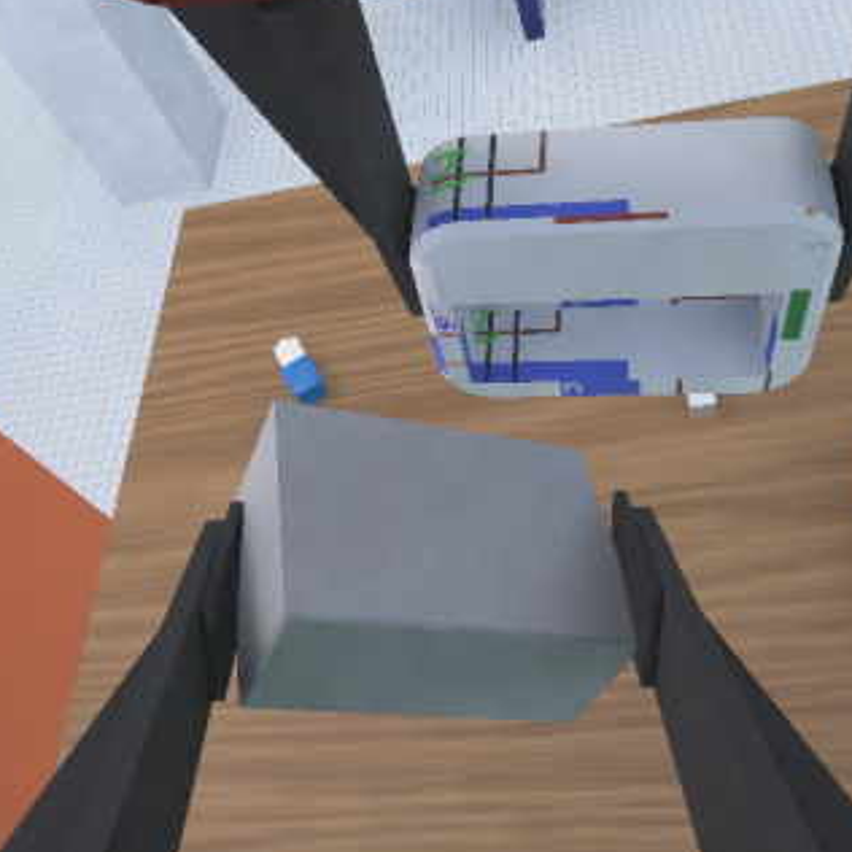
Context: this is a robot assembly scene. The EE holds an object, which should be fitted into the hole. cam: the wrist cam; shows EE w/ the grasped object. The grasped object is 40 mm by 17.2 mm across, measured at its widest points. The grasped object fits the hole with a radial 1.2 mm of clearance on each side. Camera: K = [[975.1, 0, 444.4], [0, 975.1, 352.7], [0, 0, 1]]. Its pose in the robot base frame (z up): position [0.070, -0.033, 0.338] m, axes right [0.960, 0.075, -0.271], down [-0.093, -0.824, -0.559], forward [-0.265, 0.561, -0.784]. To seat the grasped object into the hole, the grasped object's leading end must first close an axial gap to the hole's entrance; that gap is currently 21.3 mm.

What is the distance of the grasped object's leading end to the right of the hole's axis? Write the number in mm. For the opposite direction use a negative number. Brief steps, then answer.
Leading end at (410,469), hole at (614,342)
Gap along the axis ≈ 21.3 mm
Pushed straight in, it lands at (424,331)
Its miss has a component of 190.4 px left
Scale that way ≈ 7.3 px/mm
Offset = 190.4 / 7.3 = 26.1 mm
Answer: -26.1
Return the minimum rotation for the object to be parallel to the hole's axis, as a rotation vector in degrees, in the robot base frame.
[10, 0, -17]
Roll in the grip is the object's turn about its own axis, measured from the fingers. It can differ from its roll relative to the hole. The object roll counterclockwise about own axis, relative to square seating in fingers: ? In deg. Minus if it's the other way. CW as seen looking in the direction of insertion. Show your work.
Across its leading end, its midline runs from (258,447) to (546,489)
Square in the fingers, that would run from (254,489) to (561,450)
So it's rolled about 22° clockwise
Answer: -22
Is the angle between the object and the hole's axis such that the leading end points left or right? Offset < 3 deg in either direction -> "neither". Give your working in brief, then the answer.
Leading end at (410,469)
20 mm back along its center line: (435,605)
If it were straight, that would be at (395,626)
The difference has a component of 42.2 px right
At about 8.82 px/mm, that's 42.2 / 8.82 = 4.8 mm
Its back end leans asin(4.8 / 20) = 14° that way, so its leading end points left
Answer: left
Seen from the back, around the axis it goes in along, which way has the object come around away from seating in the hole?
Clockwise
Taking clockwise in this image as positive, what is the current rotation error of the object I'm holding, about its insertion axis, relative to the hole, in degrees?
+32°
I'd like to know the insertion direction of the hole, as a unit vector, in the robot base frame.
[0.00, 1.00, 0.01]
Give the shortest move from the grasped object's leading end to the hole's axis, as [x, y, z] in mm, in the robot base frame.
[25.1, 0.1, -7.2]
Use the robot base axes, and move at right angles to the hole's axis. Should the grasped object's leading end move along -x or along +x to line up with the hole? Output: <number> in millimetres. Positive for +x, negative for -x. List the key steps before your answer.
Move right ≈ 26.1 mm, along [0.97, 0.00, -0.23]
Move to the far side ≈ 1.2 mm, along [-0.23, 0.01, -0.97]
x: 26.1 × 0.97 + 1.2 × -0.23 = 25.0 mm
Answer: 25.0
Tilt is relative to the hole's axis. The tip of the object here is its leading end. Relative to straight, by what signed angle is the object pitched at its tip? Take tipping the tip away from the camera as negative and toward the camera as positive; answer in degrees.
-14°
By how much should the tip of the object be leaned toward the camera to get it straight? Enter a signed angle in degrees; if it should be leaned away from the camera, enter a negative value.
14°
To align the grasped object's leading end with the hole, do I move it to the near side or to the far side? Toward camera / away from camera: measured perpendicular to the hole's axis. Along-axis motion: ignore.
far side
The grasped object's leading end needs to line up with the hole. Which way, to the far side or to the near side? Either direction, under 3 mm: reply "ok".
ok
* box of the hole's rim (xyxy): [451, 293, 786, 383]
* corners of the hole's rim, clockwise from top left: (451,305), (786,293), (767,377), (470,383)
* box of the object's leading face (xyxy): [241, 400, 574, 527]
